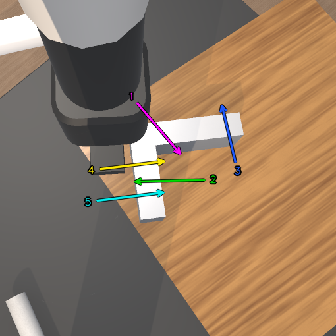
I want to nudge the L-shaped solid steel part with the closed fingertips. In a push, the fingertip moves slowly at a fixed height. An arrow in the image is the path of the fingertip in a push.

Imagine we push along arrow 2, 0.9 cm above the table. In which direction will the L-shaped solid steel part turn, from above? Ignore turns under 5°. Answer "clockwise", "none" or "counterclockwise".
clockwise
